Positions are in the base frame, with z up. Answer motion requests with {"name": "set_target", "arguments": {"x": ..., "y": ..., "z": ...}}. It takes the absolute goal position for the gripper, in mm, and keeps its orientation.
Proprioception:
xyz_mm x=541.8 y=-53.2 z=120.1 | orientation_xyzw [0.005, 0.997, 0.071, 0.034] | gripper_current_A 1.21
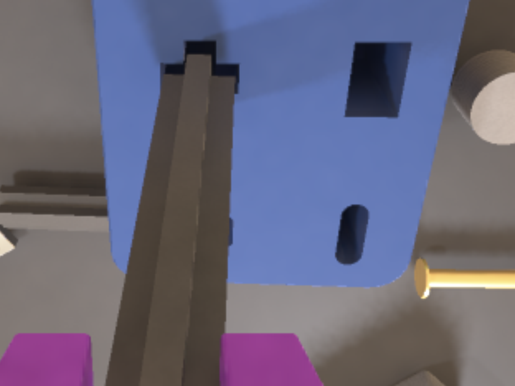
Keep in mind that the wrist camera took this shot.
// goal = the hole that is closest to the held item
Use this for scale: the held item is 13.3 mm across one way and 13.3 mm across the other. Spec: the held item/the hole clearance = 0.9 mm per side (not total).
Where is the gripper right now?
x=541.8 y=-53.2 z=120.1
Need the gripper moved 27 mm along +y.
{"name": "set_target", "arguments": {"x": 541.8, "y": -26.2, "z": 120.1}}
